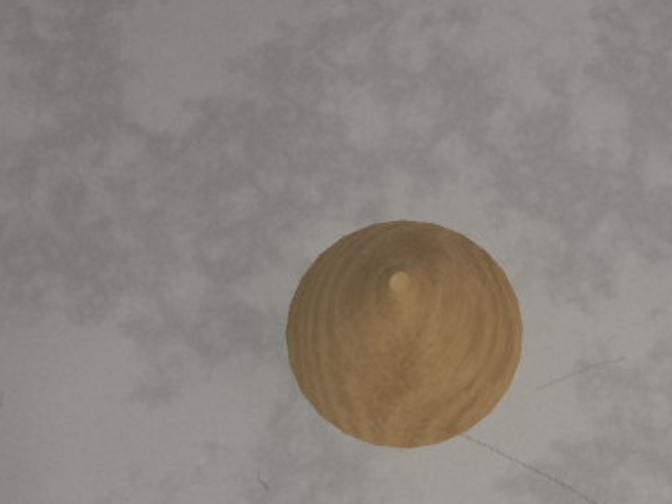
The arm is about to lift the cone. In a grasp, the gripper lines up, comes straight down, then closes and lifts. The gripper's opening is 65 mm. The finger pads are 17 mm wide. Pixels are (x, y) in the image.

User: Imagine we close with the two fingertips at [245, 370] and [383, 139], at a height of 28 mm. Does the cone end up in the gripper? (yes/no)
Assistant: no
